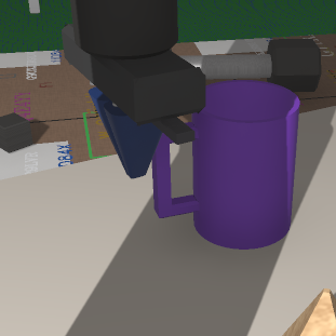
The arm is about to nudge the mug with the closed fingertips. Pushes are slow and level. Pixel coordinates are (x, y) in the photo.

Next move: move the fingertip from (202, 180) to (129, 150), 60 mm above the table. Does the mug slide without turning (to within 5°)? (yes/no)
no
